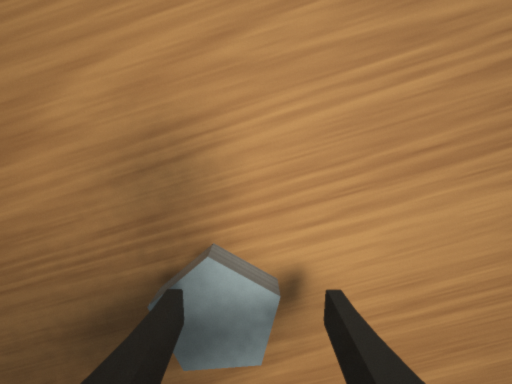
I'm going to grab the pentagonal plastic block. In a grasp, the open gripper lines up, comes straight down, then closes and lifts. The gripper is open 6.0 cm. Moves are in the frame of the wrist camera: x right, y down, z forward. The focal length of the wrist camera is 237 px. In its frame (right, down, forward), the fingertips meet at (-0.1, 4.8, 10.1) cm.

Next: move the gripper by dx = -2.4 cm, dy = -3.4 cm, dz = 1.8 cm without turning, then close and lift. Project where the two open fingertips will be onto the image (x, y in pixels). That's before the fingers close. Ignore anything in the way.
(147, 220) and (267, 220)

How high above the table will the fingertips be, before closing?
0.4 cm

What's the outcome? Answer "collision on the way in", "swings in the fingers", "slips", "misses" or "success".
misses

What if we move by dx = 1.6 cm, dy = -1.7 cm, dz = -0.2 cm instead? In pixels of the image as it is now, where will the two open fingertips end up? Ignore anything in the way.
(219, 265) and (362, 266)

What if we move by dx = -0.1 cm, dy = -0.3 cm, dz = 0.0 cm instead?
(181, 298) and (322, 298)

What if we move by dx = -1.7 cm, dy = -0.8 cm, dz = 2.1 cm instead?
(163, 270) and (280, 271)

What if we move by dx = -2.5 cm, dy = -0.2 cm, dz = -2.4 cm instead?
(84, 335) and (270, 336)
